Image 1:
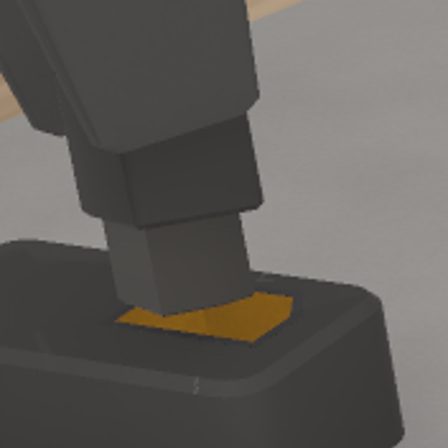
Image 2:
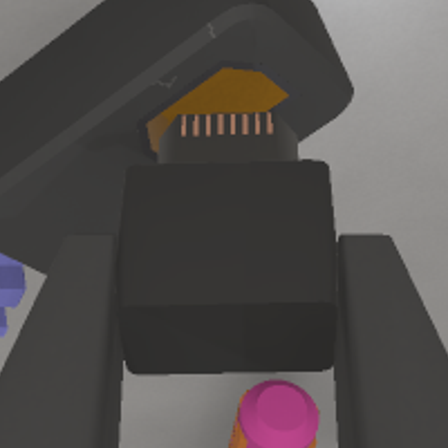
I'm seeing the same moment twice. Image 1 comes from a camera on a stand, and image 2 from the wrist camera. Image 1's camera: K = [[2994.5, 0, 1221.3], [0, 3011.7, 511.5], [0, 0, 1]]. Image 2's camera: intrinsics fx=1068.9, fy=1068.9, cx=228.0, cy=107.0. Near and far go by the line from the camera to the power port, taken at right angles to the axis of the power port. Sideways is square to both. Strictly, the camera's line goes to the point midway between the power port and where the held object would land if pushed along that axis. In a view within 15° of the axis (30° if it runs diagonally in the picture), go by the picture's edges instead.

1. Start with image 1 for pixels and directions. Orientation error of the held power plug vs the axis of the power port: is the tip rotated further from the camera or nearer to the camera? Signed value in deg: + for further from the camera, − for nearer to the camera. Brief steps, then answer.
If it were straight, the held power plug would be seen about 67° from end-on
It's seen about 82° from end-on
Its rear end leans 82 - 67 = 15° further from the camera, so its tip points nearer to the camera
Answer: -15

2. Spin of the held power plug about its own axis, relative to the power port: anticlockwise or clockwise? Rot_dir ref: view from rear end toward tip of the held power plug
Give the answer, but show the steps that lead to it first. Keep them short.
Across its tip, its midline runs from x=140, y=309 to x=238, y=290
Matched to the power port, that would run from x=156, y=310 to x=222, y=289
So it's rolled about 35° clockwise
Answer: Clockwise

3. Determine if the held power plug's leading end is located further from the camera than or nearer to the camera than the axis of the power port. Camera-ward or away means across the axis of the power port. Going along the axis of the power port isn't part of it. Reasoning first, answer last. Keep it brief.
Image 1: tip at x=189, y=299, power port at x=214, y=310
Image 2: tip at x=228, y=141, power port at x=210, y=115
Let g be the gap along the axis, d the offset away from image 1's camera, and s the offset to the right in image 1
s ≈ -2.2 mm
In image 1 it looks 1.6 mm out along the axis: 0.92 g + 0.39 d = 1.6
In image 2 it looks 1.1 mm across the axis (right is positive): -0.91 d + 0.41 s = 1.1
Solving: g = 2.7 mm, d = -2.2 mm
Answer: Nearer
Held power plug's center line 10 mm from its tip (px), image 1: x=171, y=206
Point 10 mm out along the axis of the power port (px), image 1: x=196, y=224
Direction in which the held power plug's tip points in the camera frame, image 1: [0.11, 0.96, 0.25]
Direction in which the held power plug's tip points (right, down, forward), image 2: [0.00, -0.69, 0.73]
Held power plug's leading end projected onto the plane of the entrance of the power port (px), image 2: x=223, y=126
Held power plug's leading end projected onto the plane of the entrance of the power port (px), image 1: x=194, y=322
